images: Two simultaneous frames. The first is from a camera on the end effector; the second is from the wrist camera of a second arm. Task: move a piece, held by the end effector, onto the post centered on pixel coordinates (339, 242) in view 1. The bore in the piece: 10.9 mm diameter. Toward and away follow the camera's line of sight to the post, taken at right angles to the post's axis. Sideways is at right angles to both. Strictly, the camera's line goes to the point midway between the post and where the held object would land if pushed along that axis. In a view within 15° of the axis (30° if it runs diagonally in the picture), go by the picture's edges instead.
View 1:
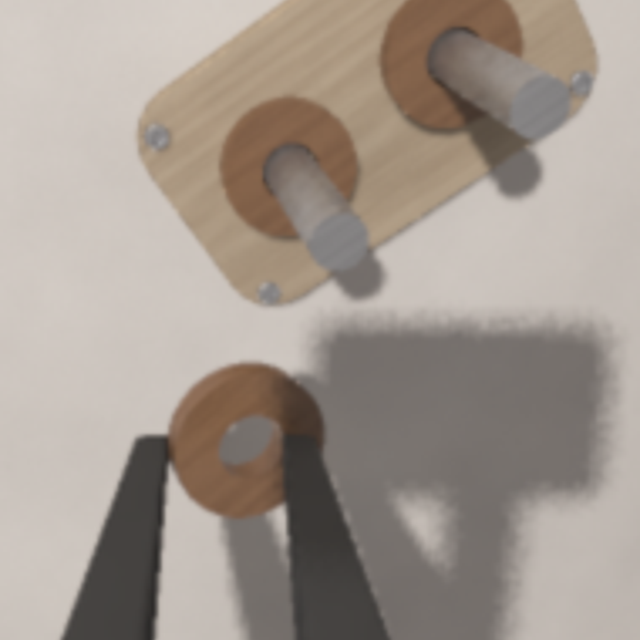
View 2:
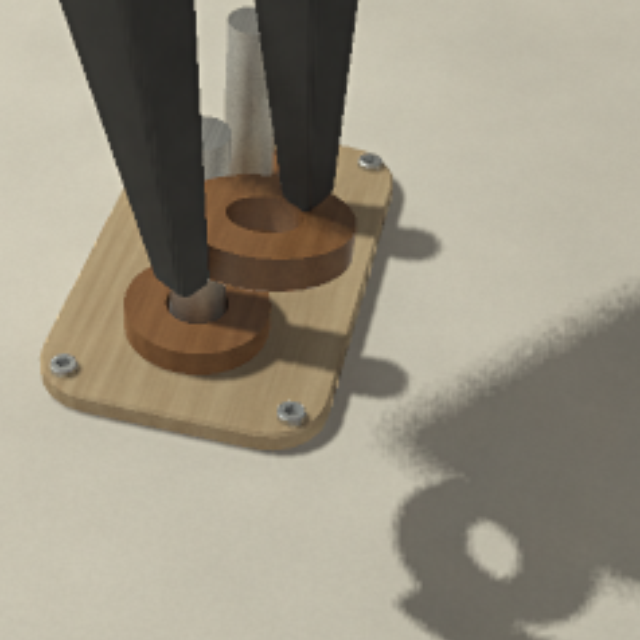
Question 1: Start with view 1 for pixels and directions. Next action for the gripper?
Tilt the piece's tail end 11 deg to the left and 2 deg further from the camera, pivoting on its leading end. Move the piece 2.70 cm to the right and 2.17 cm nearer to the camera. Then slide it straight on.
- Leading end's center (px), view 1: [240, 434]
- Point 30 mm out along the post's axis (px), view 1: [398, 327]
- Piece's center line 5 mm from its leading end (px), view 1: [251, 446]
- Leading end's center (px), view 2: [261, 247]
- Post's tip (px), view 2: [201, 132]
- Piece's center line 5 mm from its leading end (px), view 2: [264, 215]
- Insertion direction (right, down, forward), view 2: [-0.01, 0.79, 0.61]
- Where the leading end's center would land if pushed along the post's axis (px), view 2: [260, 271]
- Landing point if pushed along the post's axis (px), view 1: [236, 420]
